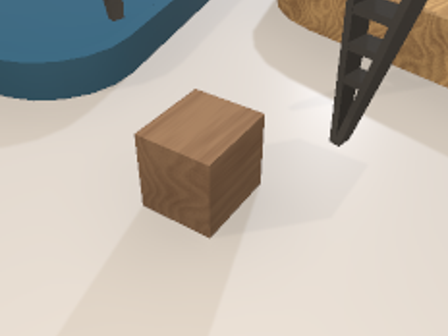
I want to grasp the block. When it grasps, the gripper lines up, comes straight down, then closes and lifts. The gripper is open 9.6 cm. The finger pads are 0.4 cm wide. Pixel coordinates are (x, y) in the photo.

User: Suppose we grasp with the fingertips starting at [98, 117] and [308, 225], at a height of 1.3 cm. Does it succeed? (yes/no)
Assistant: yes
